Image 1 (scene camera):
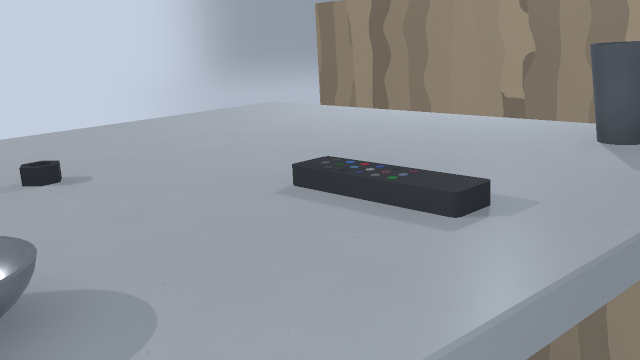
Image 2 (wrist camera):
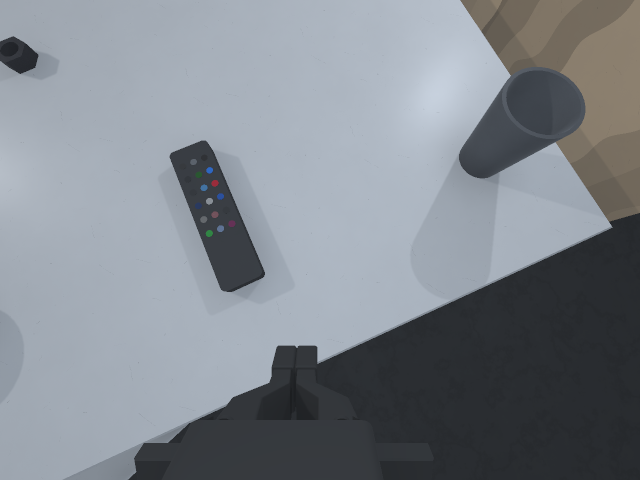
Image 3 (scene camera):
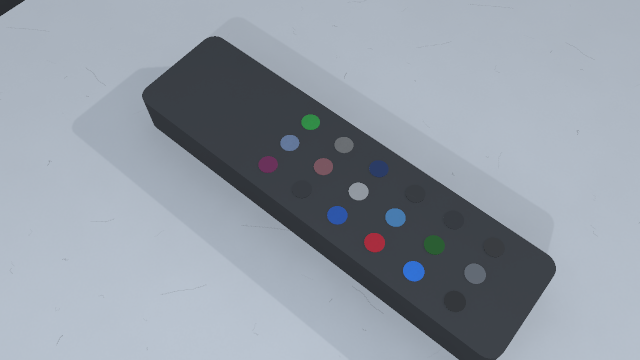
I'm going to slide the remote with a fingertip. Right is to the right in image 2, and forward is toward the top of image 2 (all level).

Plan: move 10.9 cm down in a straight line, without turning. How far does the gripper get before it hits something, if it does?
All the way
